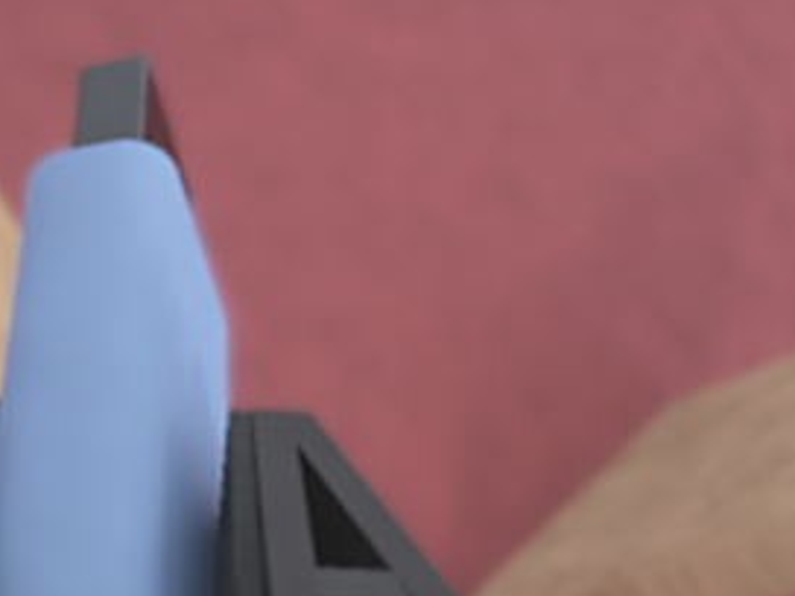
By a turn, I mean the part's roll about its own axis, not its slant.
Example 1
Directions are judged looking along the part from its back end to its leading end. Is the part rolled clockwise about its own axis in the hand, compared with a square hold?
no

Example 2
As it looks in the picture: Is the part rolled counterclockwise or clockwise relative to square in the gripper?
counterclockwise

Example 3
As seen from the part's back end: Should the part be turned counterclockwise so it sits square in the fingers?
no
